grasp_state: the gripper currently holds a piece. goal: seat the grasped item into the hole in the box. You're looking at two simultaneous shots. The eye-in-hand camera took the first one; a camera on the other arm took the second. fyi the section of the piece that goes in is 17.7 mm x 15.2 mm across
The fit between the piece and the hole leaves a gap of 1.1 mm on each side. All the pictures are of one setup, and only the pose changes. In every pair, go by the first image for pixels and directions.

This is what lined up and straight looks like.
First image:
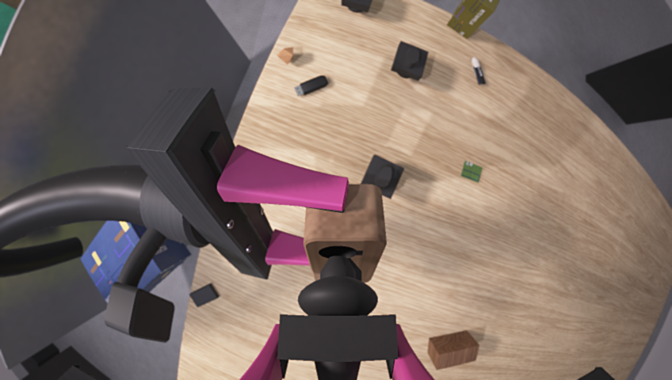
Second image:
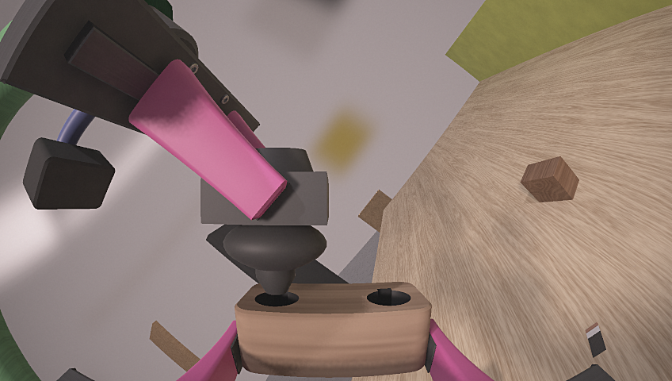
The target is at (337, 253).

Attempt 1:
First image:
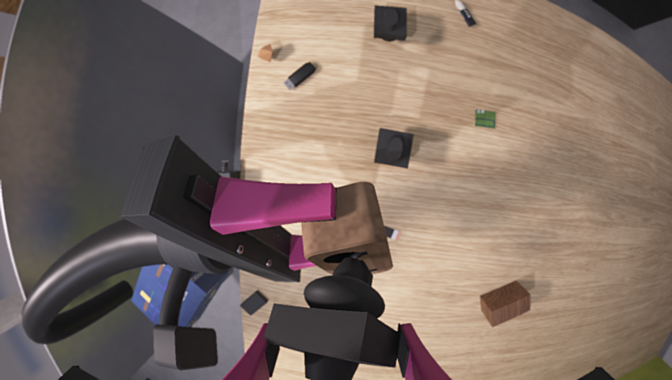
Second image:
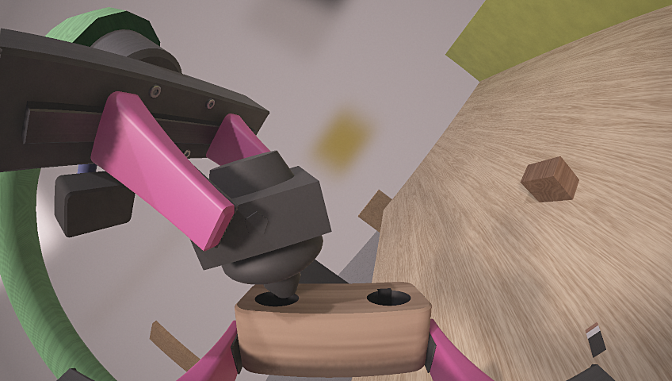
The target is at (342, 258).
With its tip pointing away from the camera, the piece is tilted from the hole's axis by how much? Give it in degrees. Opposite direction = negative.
+10

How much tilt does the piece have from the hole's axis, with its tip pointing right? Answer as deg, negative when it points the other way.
+19

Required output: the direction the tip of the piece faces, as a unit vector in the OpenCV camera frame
[0.20, -0.78, 0.60]

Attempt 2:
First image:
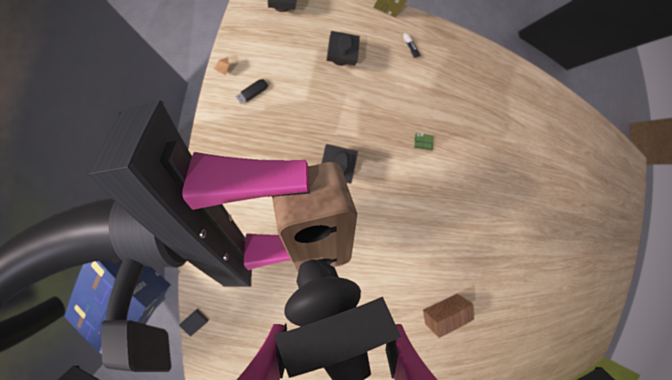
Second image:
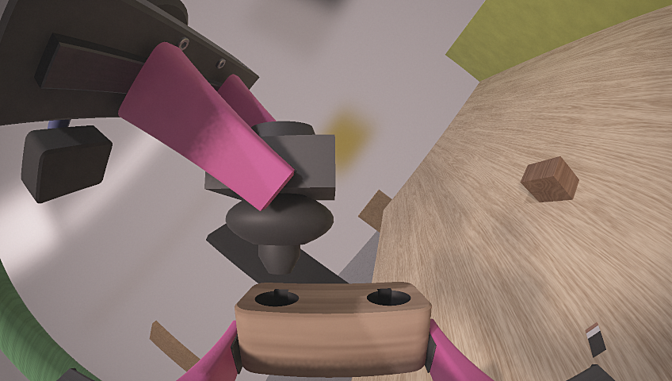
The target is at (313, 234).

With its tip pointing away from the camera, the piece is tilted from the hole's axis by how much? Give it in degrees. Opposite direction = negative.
0

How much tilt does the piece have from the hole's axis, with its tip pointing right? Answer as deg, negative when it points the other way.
-6

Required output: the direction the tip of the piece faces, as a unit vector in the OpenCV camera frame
[-0.35, -0.77, 0.53]

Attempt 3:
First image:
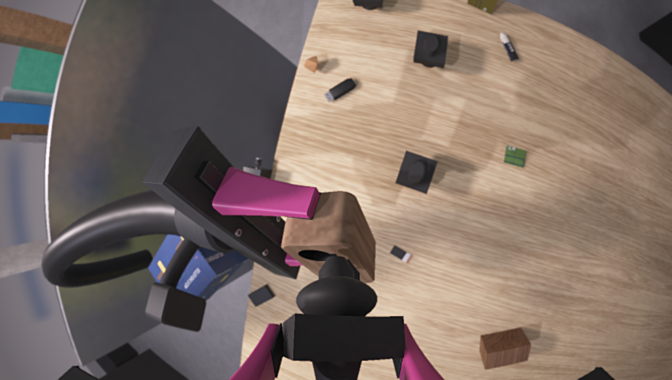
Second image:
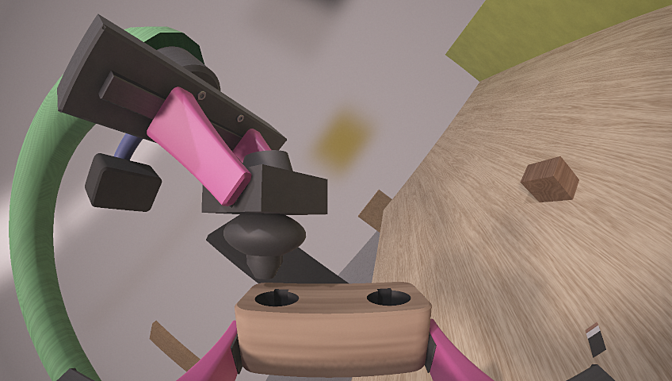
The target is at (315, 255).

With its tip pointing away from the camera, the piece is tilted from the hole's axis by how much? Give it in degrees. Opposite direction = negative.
+2

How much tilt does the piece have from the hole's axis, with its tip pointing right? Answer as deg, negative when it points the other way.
-5

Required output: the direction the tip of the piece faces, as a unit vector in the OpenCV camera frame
[0.01, -0.83, 0.56]
